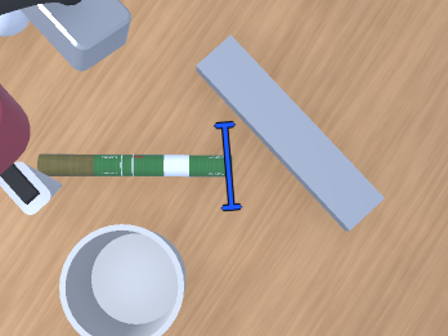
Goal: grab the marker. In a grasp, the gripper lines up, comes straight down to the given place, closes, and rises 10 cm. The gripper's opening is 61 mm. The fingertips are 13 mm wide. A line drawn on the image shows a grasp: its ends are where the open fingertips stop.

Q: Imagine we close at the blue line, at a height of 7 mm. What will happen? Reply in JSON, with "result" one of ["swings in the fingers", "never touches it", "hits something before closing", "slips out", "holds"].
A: {"result": "holds"}
